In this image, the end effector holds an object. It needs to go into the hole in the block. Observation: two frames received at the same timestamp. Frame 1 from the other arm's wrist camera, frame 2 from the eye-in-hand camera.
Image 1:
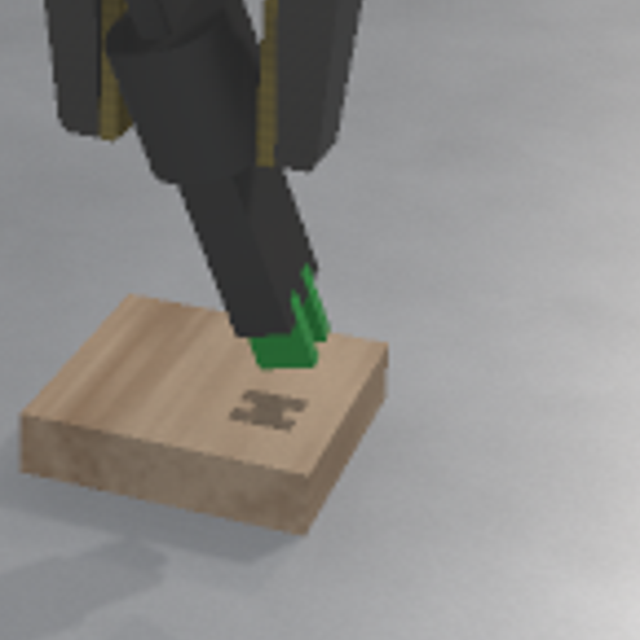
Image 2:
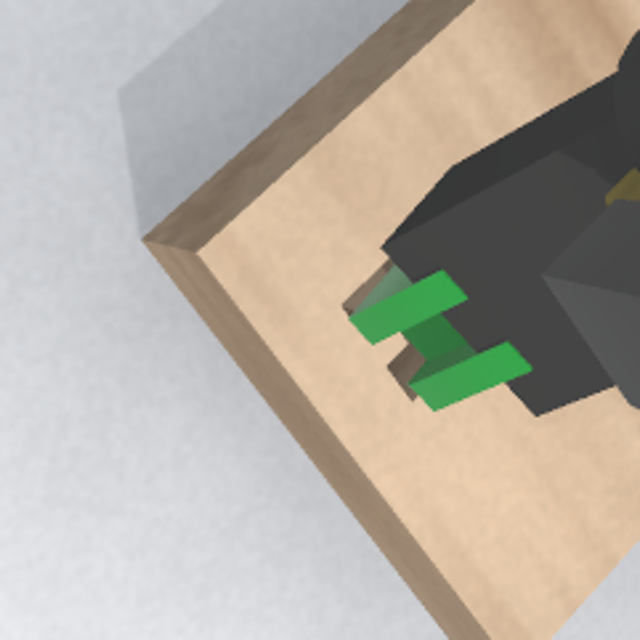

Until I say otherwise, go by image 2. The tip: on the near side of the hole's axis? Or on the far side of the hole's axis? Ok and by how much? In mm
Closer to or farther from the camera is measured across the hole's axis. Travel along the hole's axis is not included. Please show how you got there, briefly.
Image 2: tip at [423, 324], hole at [422, 309]
Image 1: tip at [295, 350], hole at [268, 410]
Let g be the gap along the axis, d the offset away from image 2's camera, and s the offset downward in image 2
s ≈ 0.8 mm
In image 2 it looks 0.3 mm out along the axis: 0.51 g + 0.86 d = 0.3
In image 1 it looks 7.5 mm out along the axis: 0.87 g + 0.46 d + 0.16 s = 7.5
Solving: g = 12.1 mm, d = -6.8 mm
Answer: 6.8 mm to the near side
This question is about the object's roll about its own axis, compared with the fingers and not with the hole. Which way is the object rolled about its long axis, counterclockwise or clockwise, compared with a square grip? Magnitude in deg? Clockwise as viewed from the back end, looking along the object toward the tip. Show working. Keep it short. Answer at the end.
Across its tip, its midline runs from [381, 277] to [465, 369]
Square in the fingers, that would run from [382, 276] to [464, 371]
So it's rolled about 2° counterclockwise
Answer: 2° counterclockwise
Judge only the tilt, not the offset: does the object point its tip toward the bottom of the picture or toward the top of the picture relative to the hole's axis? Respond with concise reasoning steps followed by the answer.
Tip at [423, 324]
10 mm back along its center line: [518, 278]
If it were straight, that would be at [515, 346]
The difference has a component of 66.8 px toward the top of the picture
At about 18.61 px/mm, that's 66.8 / 18.61 = 3.6 mm
Its back end leans asin(3.6 / 10) = 21° that way, so its tip points toward the bottom of the picture
Answer: down
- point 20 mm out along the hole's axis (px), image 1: [274, 269]
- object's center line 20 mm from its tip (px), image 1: [247, 220]
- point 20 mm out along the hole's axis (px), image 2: [597, 350]
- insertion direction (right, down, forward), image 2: [-0.56, 0.00, 0.83]
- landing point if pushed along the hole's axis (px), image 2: [327, 300]
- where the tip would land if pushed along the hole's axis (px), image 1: [291, 435]
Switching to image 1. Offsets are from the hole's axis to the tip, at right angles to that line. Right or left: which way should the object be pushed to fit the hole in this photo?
It should be pushed to the left.
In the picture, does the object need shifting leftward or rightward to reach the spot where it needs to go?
It needs shifting leftward.
